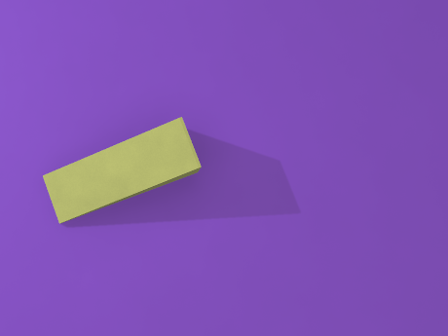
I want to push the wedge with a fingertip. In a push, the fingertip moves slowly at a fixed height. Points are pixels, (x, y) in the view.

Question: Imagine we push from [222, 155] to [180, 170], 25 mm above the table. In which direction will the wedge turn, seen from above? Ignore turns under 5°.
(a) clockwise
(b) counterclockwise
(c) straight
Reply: a
